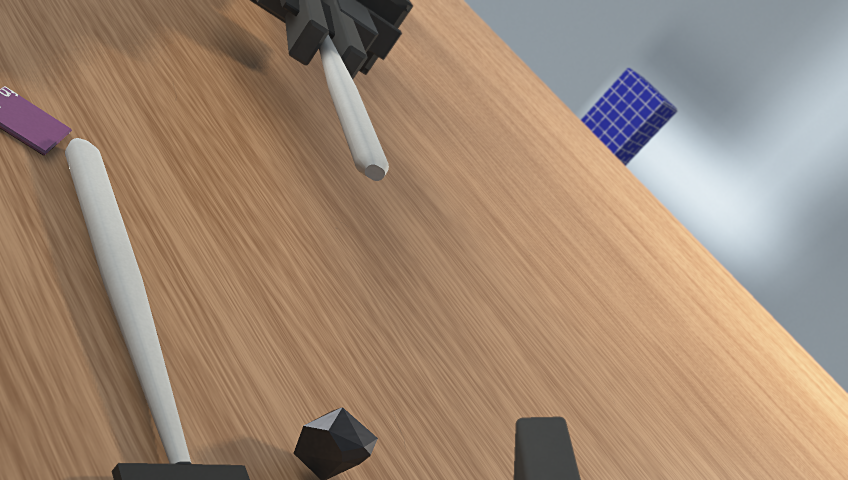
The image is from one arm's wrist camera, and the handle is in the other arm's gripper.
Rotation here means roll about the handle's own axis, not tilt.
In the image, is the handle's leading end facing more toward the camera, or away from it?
toward
